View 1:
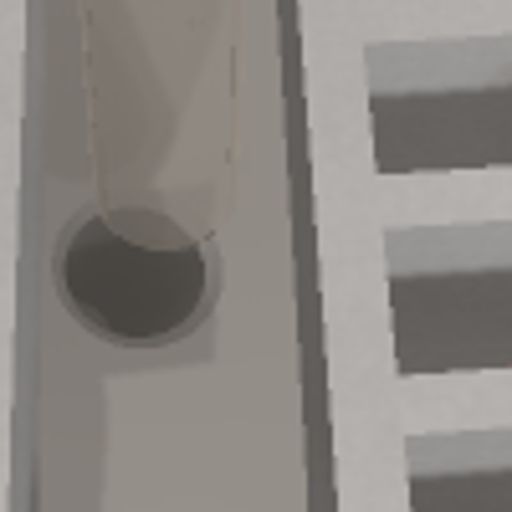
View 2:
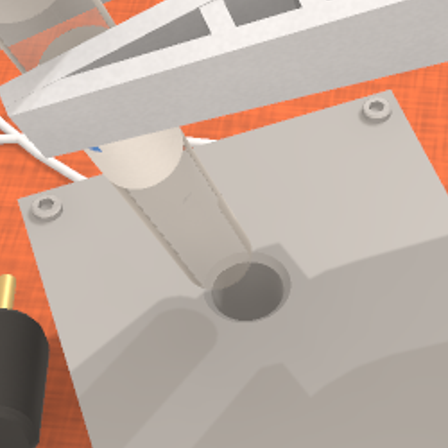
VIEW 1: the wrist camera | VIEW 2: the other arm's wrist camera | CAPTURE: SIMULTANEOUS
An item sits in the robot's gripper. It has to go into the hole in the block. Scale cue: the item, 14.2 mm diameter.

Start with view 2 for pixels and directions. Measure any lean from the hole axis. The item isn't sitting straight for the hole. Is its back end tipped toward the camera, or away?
Toward

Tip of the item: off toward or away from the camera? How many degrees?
Away, 16°

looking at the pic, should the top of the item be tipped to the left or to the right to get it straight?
right

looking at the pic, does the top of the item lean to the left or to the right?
left

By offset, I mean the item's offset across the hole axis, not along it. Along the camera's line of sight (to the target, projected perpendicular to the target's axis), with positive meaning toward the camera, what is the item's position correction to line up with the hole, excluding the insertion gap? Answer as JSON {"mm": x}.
{"mm": -1}
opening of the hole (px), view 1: (138, 268)
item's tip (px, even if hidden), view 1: (166, 194)
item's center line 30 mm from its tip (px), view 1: (162, 36)
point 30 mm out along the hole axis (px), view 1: (207, 195)
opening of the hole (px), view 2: (247, 286)
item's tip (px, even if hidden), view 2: (217, 257)
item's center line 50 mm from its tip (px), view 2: (143, 152)
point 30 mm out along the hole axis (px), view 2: (232, 192)
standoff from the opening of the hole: 13 mm
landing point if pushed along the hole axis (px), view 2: (224, 294)
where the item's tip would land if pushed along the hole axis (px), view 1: (139, 225)
